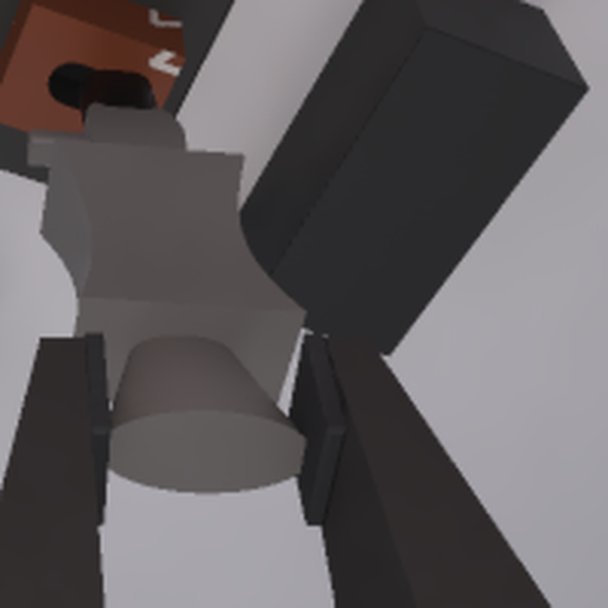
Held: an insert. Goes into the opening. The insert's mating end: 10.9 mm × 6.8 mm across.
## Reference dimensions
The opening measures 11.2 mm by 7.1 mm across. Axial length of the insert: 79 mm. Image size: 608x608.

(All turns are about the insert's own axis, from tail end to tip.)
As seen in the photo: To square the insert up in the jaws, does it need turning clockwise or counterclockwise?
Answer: counterclockwise
